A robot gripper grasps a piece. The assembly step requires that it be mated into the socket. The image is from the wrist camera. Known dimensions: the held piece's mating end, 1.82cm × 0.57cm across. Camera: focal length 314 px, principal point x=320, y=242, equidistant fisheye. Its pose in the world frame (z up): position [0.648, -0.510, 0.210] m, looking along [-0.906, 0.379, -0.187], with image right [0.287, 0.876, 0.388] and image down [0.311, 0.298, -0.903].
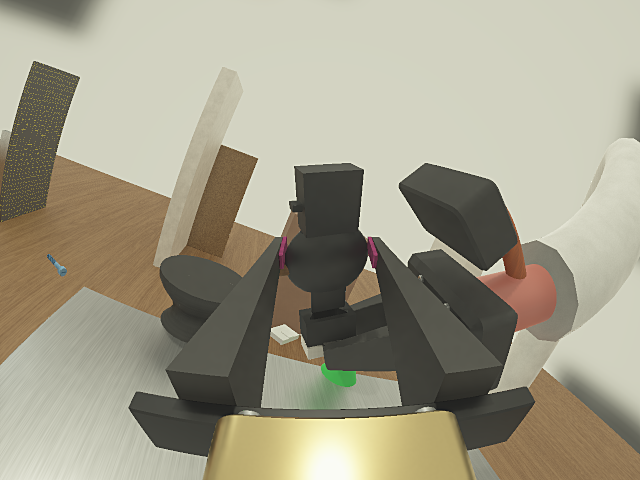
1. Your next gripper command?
Swing the piece's rear end 6° to the far side, pivoting on its leading end. Then guide it straight in.
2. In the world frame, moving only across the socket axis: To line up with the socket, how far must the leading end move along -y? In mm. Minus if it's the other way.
0
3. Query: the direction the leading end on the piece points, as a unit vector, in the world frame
[-0.11, 0.43, -0.90]
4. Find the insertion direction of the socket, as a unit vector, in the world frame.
[0.00, 0.43, -0.90]
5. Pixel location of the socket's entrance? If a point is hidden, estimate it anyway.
x=327, y=312
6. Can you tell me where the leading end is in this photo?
x=326, y=306
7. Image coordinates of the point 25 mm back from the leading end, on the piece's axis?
x=327, y=265
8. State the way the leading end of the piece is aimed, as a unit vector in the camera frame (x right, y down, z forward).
[0.00, 0.90, 0.43]
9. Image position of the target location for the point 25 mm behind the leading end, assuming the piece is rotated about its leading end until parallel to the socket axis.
x=325, y=262
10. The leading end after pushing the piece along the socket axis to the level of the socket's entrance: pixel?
x=326, y=311
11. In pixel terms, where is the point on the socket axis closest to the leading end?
x=327, y=307
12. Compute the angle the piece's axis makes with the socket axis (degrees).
6
